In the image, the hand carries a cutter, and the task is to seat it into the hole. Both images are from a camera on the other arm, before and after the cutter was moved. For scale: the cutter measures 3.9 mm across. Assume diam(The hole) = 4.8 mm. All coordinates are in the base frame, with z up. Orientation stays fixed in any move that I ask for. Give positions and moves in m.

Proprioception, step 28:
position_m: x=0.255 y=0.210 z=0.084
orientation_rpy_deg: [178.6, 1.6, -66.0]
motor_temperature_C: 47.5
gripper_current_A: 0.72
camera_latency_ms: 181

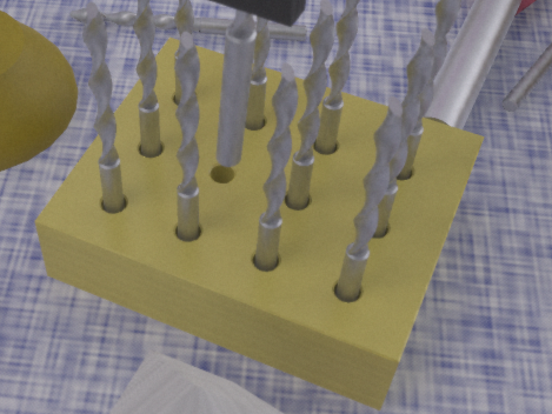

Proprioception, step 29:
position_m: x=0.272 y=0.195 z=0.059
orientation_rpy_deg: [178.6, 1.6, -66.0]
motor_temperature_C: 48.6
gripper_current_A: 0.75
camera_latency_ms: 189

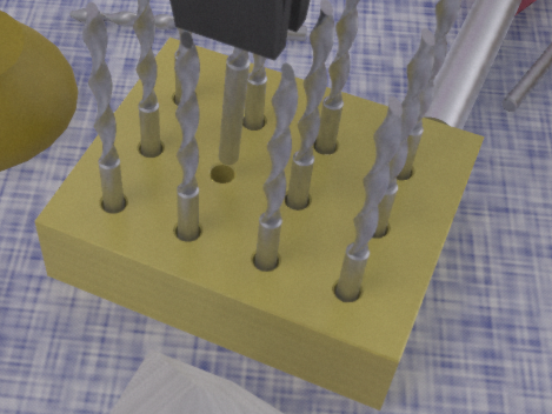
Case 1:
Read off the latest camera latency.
189 ms
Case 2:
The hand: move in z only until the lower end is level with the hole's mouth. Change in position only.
x=0.000 y=0.000 z=-0.005
